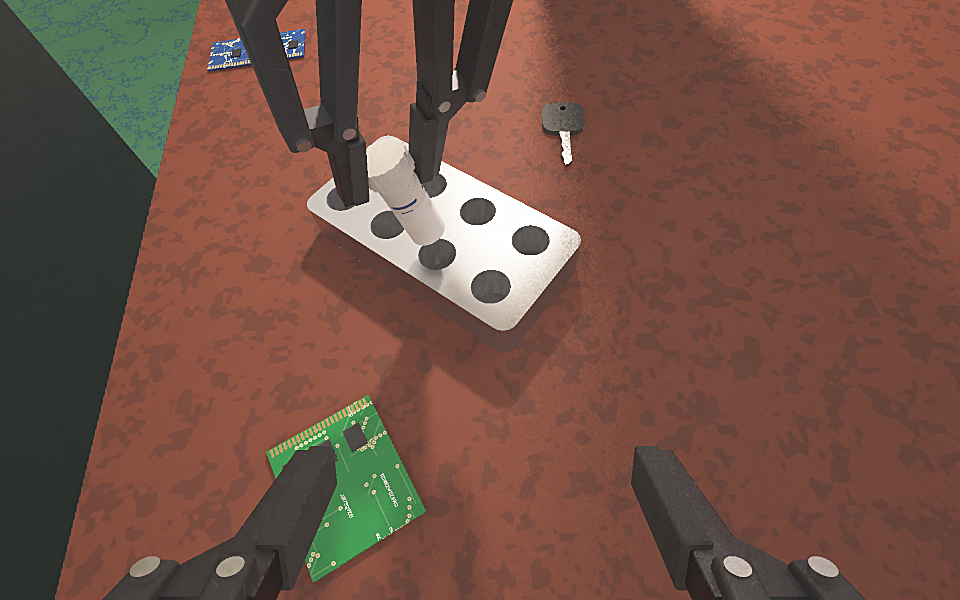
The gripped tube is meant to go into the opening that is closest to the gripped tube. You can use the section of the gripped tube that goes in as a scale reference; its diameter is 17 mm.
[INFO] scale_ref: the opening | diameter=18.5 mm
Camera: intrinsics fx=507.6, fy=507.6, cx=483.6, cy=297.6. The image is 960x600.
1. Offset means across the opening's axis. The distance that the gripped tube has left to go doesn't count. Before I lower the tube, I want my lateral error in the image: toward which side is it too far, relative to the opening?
The left.

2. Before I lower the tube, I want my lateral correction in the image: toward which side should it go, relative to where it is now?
The right.

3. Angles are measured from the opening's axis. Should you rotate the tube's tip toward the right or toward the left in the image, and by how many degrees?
Toward the left, 14°

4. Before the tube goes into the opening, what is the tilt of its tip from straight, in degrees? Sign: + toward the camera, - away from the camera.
+6°

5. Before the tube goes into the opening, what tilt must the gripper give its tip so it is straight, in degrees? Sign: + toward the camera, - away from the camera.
-6°

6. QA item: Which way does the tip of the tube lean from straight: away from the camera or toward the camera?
The tip leans 6° toward the camera.

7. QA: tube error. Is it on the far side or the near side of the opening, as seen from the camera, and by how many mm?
Far side, 4 mm

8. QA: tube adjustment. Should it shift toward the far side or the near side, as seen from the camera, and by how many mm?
Near side, 4 mm

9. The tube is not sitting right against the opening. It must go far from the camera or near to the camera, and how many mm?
Near to the camera, by 4 mm.
